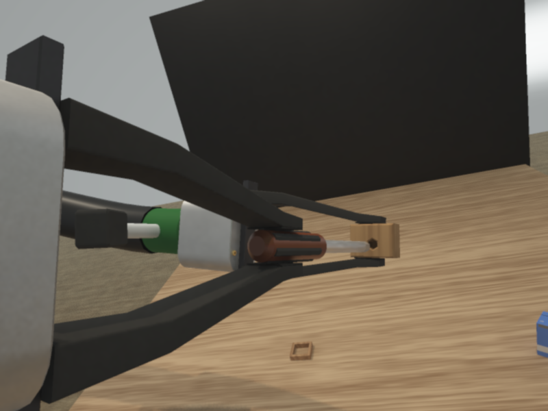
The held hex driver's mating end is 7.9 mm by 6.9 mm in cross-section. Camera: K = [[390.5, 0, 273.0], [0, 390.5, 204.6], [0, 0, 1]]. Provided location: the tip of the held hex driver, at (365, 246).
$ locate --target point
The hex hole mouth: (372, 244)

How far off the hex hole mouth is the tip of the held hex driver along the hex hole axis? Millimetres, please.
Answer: 12.1 mm
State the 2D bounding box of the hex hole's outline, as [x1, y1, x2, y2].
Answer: [367, 239, 376, 249]
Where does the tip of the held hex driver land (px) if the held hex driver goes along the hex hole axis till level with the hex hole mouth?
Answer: (370, 246)
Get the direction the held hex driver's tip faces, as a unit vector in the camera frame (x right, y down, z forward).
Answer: [0.55, 0.09, 0.83]
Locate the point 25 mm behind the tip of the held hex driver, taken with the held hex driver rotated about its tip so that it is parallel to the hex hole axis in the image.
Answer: (352, 246)
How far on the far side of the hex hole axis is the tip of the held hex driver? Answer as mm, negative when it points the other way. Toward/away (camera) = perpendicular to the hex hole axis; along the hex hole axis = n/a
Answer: 1.1
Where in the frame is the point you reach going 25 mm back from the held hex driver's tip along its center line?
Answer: (352, 246)
